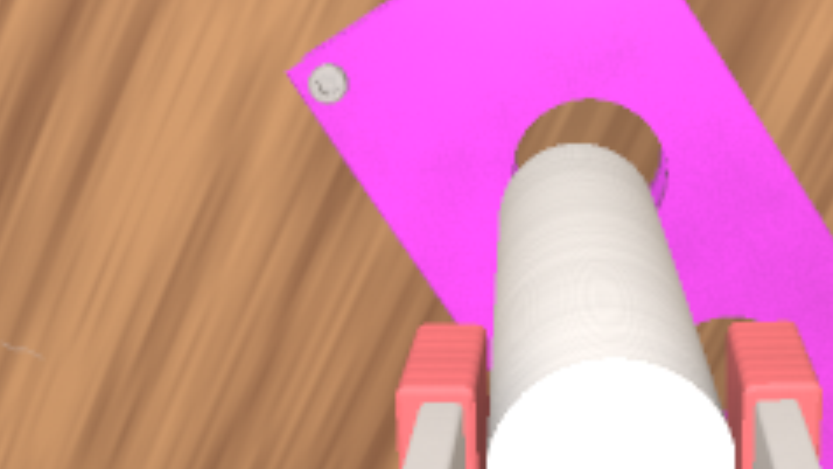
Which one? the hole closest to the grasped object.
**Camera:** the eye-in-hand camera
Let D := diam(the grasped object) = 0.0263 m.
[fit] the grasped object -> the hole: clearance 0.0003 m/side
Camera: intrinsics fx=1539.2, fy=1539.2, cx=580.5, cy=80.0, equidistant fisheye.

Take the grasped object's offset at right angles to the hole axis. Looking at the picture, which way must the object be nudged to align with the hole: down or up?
Up
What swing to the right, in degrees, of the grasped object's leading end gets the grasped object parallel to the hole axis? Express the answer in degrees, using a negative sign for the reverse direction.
+2
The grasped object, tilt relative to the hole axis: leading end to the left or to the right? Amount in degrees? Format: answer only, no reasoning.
2 deg left
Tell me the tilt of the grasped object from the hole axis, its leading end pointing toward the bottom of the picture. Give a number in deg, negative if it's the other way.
0
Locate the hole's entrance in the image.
[589, 175]
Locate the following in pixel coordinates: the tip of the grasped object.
[577, 219]
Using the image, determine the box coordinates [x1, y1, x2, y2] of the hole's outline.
[511, 98, 667, 250]
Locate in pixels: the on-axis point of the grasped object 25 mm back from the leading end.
[583, 262]
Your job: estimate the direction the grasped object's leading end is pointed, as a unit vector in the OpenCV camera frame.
[-0.04, -0.17, 0.98]
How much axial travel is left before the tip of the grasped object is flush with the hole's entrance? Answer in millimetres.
Hard to tell when looking along the axis: roughly 0 to 26 mm. A side view would help.
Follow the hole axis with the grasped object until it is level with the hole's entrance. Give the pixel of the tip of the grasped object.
[577, 209]
